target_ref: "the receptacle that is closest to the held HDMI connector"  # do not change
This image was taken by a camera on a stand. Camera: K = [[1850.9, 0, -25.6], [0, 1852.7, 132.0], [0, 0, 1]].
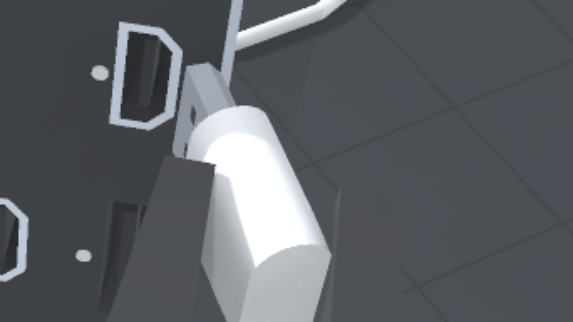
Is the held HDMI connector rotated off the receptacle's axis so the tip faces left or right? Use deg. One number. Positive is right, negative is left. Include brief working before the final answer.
Tip at (196, 104)
20 mm back along its center line: (254, 234)
If it were straight, that would be at (173, 235)
The difference has a component of 78.8 px right
At about 9.26 px/mm, that's 78.8 / 9.26 = 8.5 mm
Its back end leans asin(8.5 / 20) = 25° that way, so its tip points left
Answer: -25

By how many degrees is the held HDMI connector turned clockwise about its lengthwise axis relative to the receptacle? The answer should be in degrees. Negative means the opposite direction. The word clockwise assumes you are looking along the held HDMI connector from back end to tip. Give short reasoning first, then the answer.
Across its tip, its midline runs from (178, 107) to (215, 102)
Matched to the receptacle, that would run from (178, 108) to (215, 101)
So it's rolled about 1° clockwise
Answer: 1

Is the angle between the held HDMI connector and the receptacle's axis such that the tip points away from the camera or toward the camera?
Away
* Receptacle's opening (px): (146, 79)
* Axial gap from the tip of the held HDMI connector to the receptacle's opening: 2.8 mm
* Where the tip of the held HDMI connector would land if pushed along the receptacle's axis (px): (199, 87)
